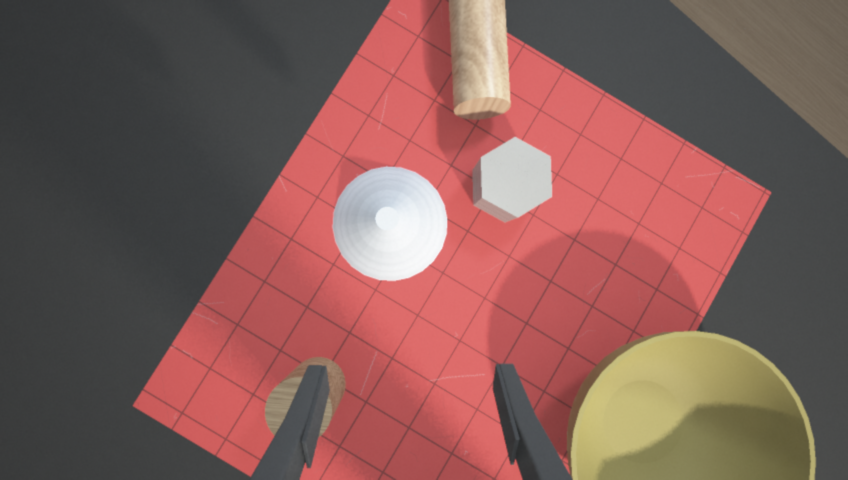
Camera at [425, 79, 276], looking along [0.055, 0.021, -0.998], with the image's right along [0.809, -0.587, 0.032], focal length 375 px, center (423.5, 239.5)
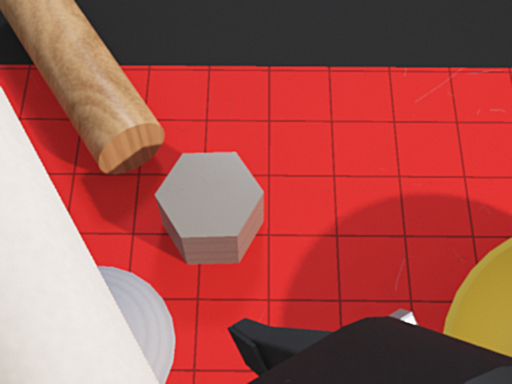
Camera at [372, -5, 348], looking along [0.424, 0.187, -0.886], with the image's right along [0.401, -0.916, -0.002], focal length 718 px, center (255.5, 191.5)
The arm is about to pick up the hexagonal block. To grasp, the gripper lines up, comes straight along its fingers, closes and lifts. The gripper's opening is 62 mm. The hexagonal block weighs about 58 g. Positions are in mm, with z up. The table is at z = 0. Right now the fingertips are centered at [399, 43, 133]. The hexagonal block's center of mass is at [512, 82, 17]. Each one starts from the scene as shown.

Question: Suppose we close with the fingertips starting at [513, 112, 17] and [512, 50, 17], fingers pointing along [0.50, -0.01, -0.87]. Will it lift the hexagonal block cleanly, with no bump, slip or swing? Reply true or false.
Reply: true

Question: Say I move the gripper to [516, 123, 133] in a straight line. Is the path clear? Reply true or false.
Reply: true

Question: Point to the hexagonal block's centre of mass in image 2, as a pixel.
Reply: [211, 208]
